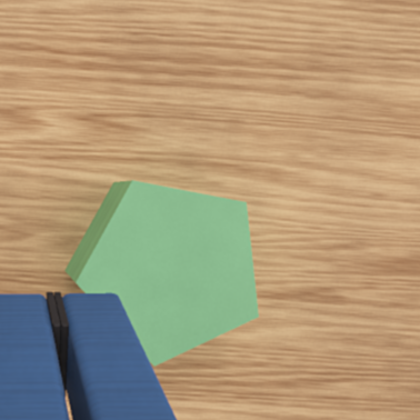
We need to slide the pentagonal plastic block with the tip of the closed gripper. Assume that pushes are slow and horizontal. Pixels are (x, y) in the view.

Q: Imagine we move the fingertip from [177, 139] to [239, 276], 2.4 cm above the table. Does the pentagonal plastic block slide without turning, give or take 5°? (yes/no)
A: no
